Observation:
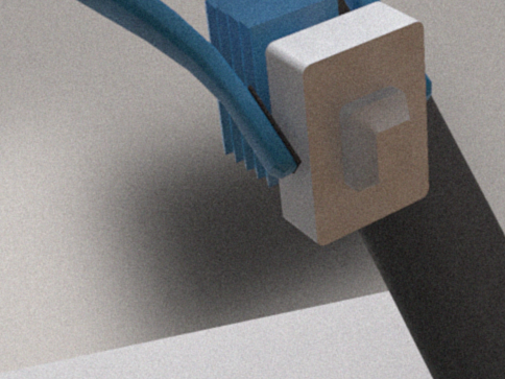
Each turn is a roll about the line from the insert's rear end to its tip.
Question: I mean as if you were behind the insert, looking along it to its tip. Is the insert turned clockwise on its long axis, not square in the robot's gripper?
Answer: No
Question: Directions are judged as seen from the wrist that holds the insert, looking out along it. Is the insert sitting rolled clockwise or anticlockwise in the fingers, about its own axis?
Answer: Anticlockwise
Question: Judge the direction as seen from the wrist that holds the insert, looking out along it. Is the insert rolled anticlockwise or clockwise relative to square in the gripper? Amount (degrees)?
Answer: 5° anticlockwise
